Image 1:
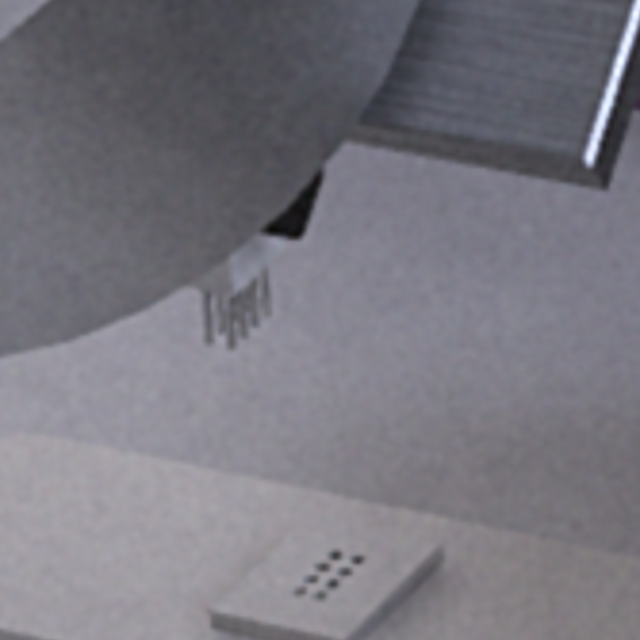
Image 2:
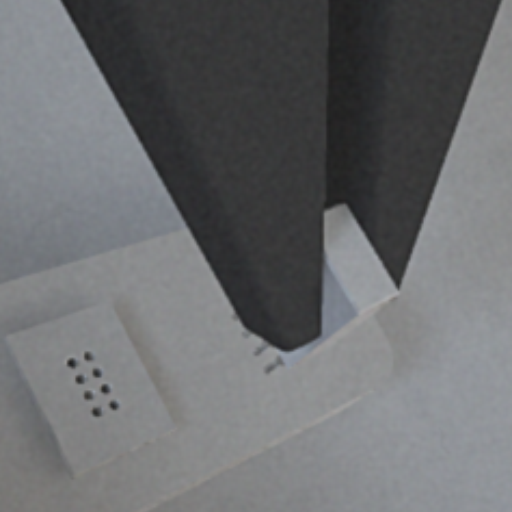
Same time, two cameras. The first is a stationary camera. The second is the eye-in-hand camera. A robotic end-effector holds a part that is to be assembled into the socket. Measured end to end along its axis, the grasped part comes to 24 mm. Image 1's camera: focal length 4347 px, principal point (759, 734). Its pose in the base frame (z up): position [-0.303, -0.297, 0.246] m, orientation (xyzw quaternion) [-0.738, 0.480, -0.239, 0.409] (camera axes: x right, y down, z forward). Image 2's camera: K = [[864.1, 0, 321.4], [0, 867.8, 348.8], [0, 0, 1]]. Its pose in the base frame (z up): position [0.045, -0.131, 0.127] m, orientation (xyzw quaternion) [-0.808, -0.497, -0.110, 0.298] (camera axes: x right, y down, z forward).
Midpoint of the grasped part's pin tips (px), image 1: (237, 329)
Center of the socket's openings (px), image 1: (327, 575)
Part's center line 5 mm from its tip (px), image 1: (234, 285)
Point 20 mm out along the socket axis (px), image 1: (308, 406)
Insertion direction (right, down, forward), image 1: [0.04, 0.83, 0.55]
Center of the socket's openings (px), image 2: (93, 383)
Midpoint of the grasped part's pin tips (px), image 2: (259, 339)
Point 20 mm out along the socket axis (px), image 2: (137, 325)
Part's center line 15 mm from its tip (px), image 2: (313, 290)
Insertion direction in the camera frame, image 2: [-0.47, 0.37, 0.80]
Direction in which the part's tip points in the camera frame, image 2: [-0.45, 0.34, 0.82]
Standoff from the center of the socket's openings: 22.6 mm
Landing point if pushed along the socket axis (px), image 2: (194, 399)
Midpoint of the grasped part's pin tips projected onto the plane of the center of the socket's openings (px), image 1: (260, 518)
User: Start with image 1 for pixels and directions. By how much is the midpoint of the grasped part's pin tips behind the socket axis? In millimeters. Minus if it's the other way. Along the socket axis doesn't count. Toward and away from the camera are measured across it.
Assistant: 13.3
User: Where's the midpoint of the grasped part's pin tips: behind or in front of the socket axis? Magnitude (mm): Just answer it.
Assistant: 13.3 mm behind
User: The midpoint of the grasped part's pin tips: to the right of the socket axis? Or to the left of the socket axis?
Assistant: Left
